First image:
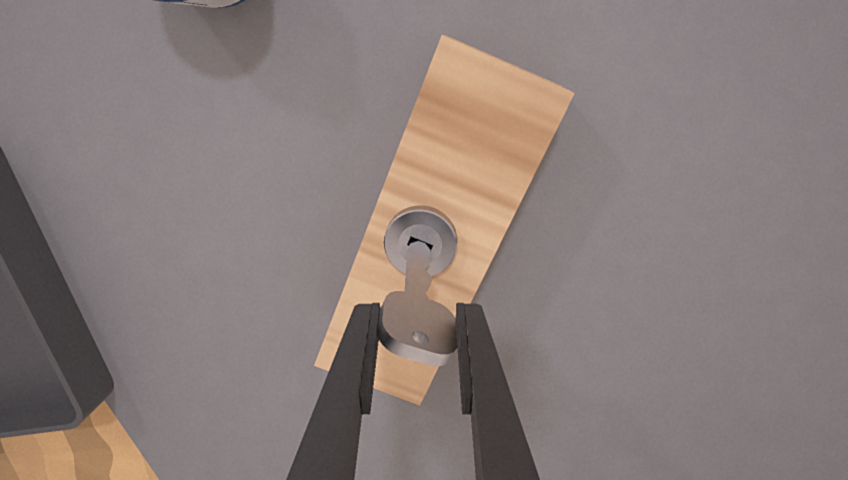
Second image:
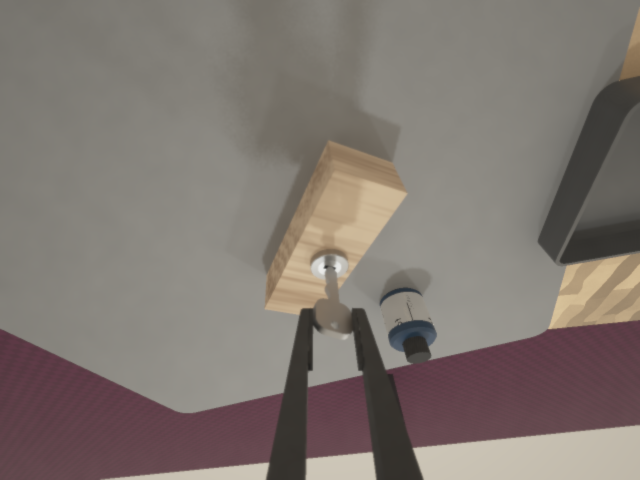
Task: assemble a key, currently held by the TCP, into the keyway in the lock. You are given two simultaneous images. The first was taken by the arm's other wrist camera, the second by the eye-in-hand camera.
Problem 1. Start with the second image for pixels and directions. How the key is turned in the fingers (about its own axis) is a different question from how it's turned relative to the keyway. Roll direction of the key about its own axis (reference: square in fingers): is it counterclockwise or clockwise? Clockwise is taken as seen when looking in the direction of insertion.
clockwise
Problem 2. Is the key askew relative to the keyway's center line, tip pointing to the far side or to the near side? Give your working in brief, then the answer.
Tip at (329, 268)
30 mm back along its center line: (332, 308)
If it were straight, that would be at (336, 315)
The difference has a component of 6.4 px to the near side
At about 1.15 px/mm, that's 6.4 / 1.15 = 5.6 mm
Its rear end leans asin(5.6 / 30) = 11° that way, so its tip points to the far side
Answer: far side
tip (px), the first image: (419, 245)
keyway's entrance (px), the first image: (420, 245)
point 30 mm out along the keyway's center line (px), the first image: (409, 291)
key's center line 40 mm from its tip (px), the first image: (417, 339)
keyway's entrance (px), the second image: (329, 267)
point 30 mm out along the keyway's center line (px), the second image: (336, 314)
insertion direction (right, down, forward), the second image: [-0.07, -0.66, 0.75]
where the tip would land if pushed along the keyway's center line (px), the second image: (329, 267)
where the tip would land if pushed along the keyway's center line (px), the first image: (420, 245)
